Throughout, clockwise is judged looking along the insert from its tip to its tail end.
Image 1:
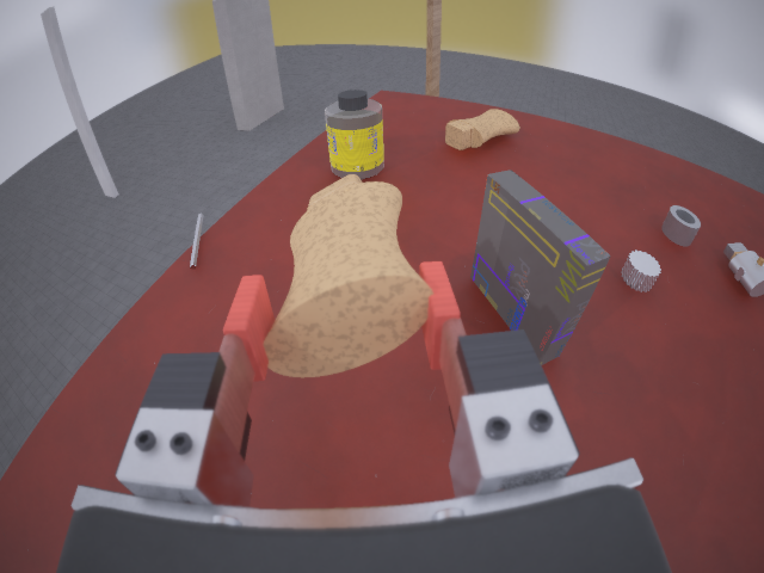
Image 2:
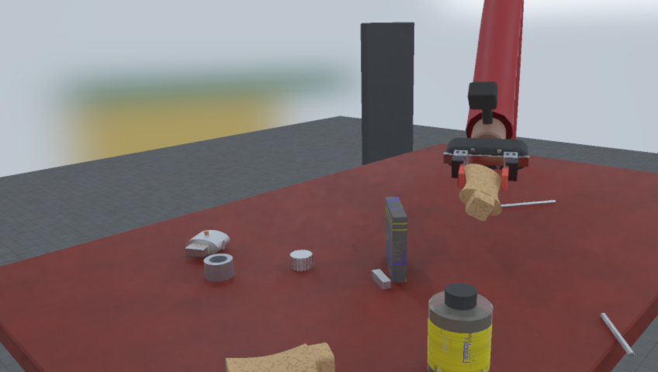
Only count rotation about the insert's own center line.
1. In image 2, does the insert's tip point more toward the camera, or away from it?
Toward
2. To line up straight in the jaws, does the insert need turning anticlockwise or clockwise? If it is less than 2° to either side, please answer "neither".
Anticlockwise
